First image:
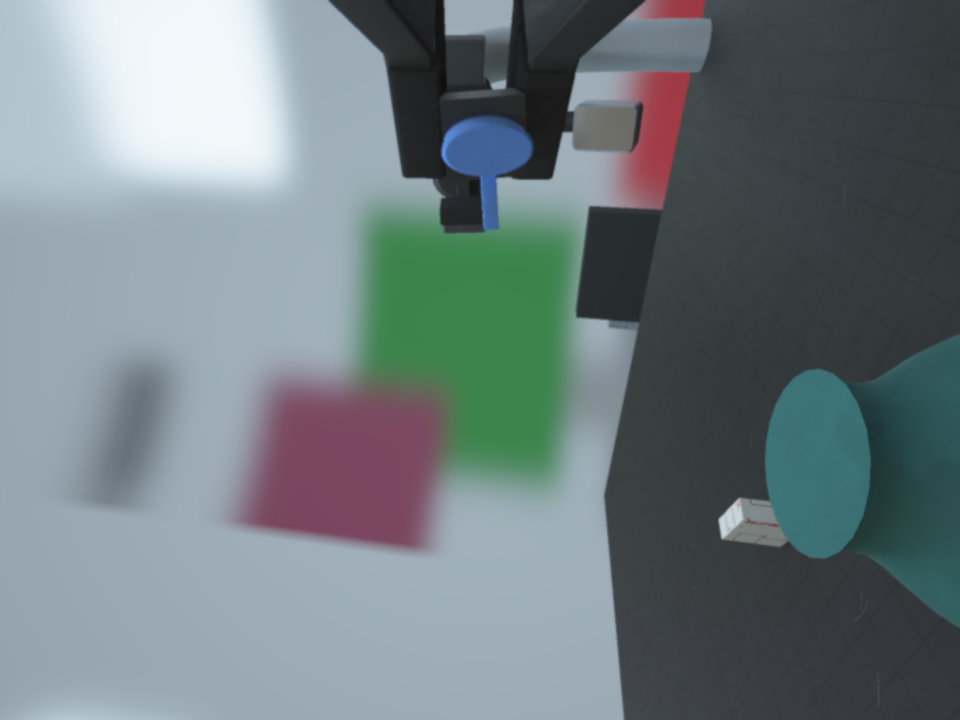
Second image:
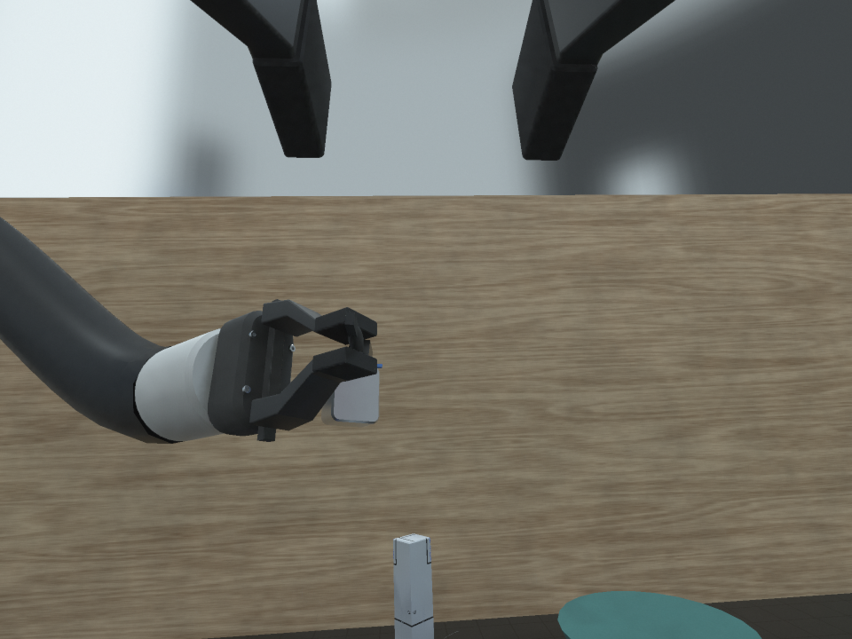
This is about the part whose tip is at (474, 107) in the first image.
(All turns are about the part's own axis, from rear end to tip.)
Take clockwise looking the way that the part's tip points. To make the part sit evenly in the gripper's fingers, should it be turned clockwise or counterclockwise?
Clockwise
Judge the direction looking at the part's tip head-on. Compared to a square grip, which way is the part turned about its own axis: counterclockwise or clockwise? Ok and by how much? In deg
Clockwise, 5°
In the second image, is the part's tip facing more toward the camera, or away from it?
Toward
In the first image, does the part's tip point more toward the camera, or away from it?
Away
